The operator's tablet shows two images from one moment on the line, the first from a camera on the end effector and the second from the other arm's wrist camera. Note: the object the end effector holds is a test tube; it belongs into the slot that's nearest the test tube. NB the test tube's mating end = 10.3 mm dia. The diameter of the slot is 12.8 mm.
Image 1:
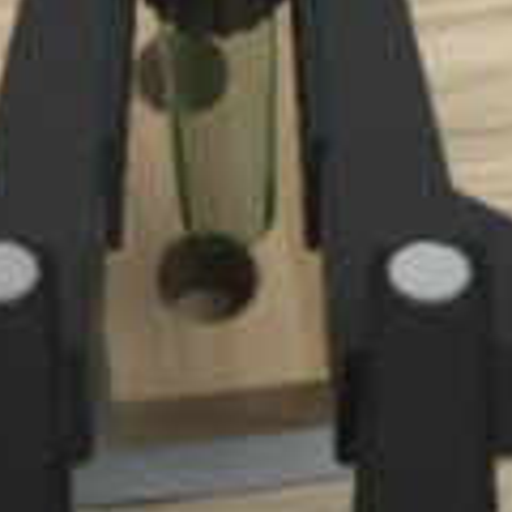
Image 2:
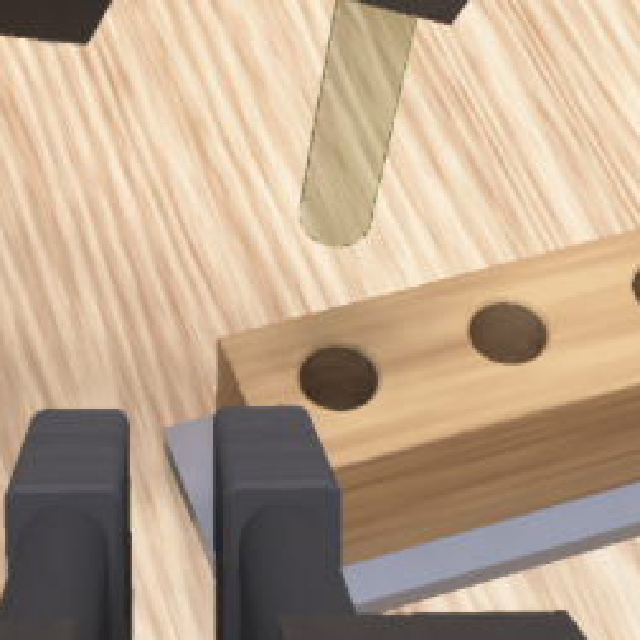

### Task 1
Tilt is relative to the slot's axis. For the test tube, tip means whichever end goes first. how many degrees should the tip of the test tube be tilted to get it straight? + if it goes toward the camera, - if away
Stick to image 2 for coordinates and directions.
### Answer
-3°

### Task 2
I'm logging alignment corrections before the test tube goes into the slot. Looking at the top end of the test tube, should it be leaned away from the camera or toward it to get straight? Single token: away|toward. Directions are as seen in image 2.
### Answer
toward

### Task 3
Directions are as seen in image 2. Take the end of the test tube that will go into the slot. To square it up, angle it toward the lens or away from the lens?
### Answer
Away from the lens

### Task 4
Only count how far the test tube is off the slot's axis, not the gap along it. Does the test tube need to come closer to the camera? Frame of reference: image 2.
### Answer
No.

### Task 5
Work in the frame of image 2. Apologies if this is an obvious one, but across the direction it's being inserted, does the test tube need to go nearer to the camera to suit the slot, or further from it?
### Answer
further

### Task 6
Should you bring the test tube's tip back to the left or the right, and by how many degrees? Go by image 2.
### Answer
The right, 4°

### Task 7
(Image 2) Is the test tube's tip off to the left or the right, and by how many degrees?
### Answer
The left, 4°

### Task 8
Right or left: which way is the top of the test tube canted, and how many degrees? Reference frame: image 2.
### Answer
Right, 4 degrees

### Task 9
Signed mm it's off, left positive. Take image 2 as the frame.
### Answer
3.4 mm

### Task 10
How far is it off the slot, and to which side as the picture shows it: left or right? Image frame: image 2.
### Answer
3.4 mm to the left

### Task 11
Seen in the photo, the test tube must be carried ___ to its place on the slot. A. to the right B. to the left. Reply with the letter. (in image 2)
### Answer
A
